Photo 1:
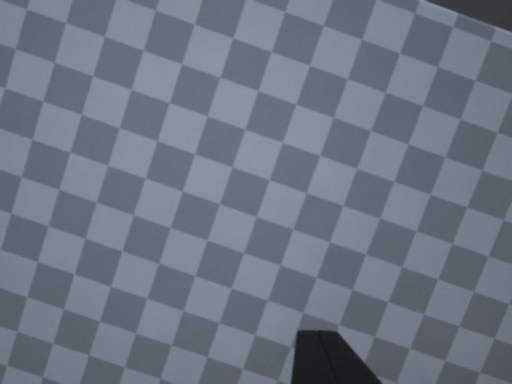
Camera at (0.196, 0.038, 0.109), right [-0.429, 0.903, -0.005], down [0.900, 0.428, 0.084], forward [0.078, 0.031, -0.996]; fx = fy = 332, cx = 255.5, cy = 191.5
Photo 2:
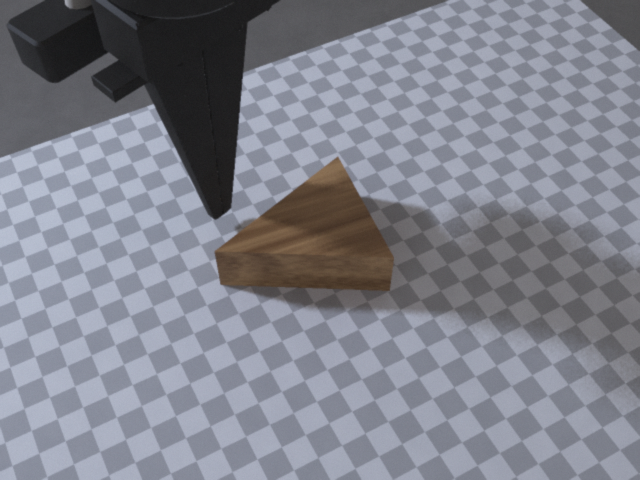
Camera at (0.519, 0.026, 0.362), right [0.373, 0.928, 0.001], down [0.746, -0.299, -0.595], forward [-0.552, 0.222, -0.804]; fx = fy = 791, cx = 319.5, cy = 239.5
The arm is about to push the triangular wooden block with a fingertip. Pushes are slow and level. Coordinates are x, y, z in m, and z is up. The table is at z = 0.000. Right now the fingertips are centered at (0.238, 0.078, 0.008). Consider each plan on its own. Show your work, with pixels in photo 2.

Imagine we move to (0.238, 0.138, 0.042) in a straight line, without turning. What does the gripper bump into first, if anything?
Path of the gripper's tip: (220, 212) to (318, 143)
Height above the table: 0.008 m to 0.042 m
Nothing is in the way.
Answer: Nothing

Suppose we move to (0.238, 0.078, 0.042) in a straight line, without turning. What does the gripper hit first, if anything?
Path of the gripper's tip: (220, 212) to (213, 173)
Height above the table: 0.008 m to 0.042 m
Nothing is in the way.
Answer: Nothing
